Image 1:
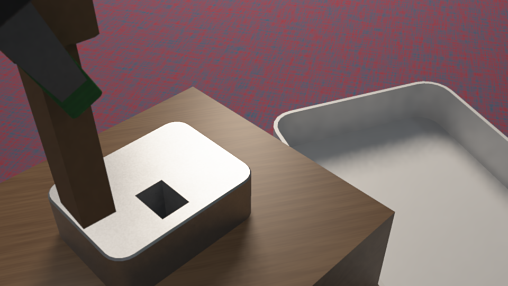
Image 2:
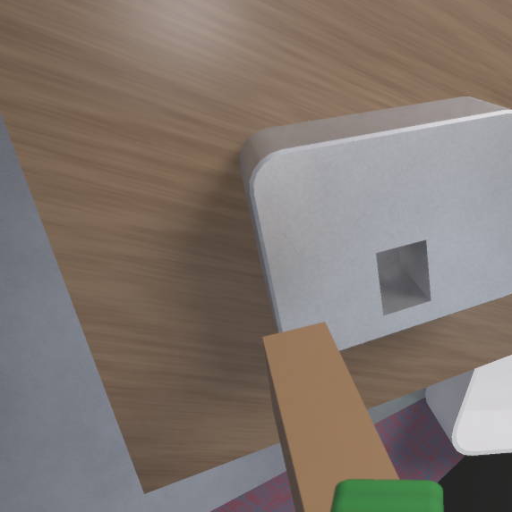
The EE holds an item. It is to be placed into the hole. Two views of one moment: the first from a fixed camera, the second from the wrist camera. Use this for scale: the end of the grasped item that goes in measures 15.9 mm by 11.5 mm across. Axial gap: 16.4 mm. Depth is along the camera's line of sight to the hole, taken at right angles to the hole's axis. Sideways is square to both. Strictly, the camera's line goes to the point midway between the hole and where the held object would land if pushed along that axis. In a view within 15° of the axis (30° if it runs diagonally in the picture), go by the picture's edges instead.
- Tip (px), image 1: [88, 208]
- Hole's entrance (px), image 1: [162, 198]
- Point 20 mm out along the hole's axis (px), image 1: [156, 157]
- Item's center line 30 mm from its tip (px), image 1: [67, 134]
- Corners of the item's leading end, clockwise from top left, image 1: [64, 204], [92, 190], [113, 213], [85, 228]
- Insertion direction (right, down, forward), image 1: [-0.01, 0.77, 0.63]
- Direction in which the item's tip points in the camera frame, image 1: [0.02, 0.79, 0.61]
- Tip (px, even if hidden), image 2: [298, 363]
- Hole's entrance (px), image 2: [404, 278]
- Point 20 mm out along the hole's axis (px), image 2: [441, 322]
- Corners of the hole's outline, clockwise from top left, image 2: [375, 253], [426, 239], [431, 300], [383, 315]
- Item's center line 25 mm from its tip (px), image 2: [329, 458]
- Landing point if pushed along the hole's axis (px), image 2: [283, 318]
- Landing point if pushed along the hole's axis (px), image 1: [97, 242]
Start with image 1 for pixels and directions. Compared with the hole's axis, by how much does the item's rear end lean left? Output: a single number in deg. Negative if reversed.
1
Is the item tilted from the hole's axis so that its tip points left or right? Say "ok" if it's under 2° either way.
ok
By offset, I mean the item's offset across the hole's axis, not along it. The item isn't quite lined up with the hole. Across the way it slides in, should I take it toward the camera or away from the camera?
away
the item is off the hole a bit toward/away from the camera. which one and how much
toward, 14.3 mm
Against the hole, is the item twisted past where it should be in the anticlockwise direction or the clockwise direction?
clockwise
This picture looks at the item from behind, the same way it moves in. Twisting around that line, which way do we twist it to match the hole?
Counterclockwise.
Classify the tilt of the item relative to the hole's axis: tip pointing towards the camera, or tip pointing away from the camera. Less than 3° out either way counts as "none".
none
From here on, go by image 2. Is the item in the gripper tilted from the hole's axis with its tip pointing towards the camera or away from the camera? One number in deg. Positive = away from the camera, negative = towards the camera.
2
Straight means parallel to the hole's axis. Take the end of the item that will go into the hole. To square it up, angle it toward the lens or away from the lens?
Toward the lens
